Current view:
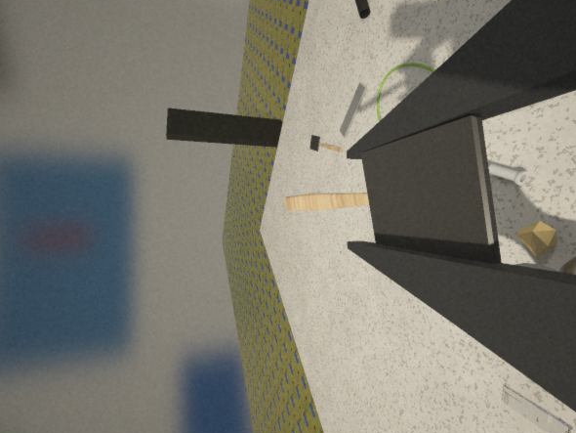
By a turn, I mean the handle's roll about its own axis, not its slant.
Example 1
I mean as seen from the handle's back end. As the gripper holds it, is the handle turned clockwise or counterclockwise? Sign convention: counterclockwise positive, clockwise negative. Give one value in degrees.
11
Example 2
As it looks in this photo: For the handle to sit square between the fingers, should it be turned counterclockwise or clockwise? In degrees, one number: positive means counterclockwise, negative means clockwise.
-11
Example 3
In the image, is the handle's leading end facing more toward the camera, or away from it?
away
